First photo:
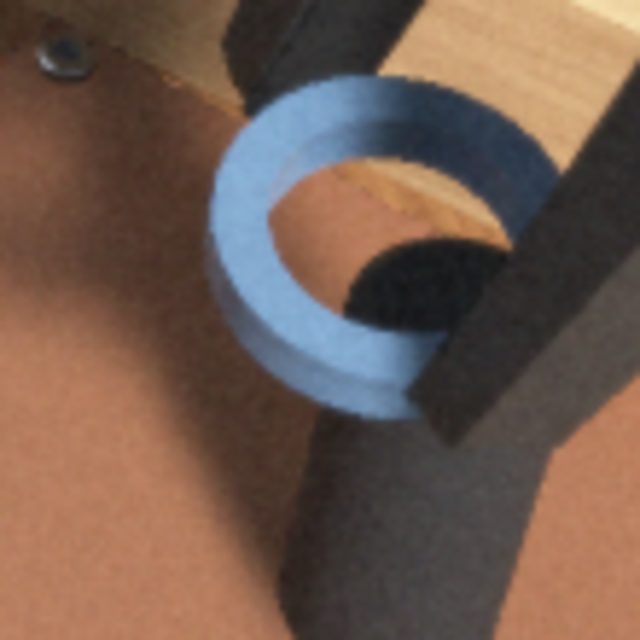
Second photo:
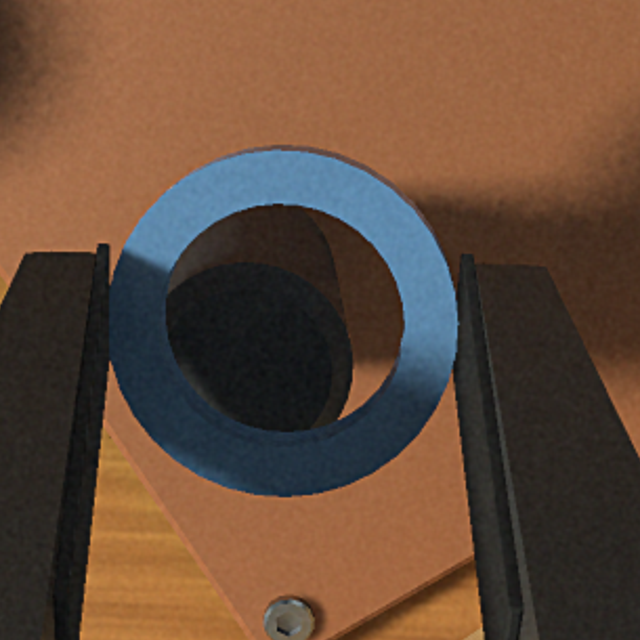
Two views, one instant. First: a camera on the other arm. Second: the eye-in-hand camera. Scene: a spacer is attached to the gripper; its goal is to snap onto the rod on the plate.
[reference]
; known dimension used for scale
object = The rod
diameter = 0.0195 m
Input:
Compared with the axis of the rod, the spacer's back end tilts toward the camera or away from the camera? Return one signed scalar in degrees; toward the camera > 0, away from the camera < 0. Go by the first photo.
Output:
6
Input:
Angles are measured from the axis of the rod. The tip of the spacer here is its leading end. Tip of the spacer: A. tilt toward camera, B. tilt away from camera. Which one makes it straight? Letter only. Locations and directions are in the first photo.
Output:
A
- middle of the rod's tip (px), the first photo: (467, 312)
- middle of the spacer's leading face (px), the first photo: (388, 263)
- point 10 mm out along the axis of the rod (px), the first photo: (490, 231)
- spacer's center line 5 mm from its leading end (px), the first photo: (397, 227)
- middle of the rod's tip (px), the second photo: (245, 373)
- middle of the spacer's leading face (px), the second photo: (284, 315)
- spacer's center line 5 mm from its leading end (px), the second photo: (280, 326)
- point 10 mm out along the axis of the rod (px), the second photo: (245, 404)
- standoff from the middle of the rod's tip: 5 mm
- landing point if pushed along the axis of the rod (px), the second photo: (283, 303)
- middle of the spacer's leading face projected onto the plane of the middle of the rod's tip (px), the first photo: (378, 302)
